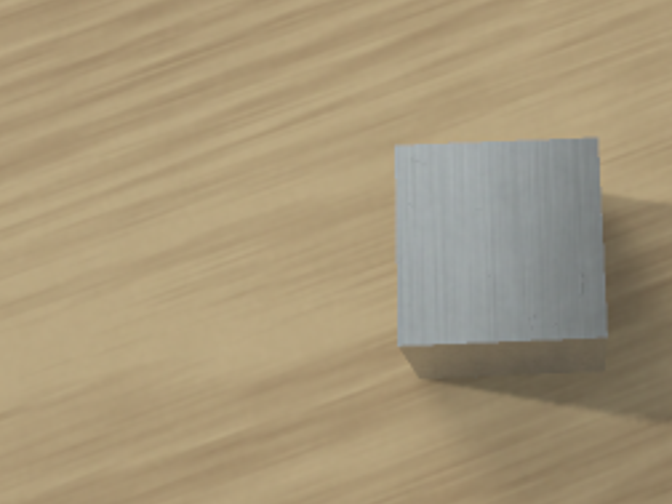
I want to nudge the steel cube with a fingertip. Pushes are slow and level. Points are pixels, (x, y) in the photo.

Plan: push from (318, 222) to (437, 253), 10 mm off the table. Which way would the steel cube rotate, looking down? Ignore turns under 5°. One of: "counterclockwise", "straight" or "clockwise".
straight
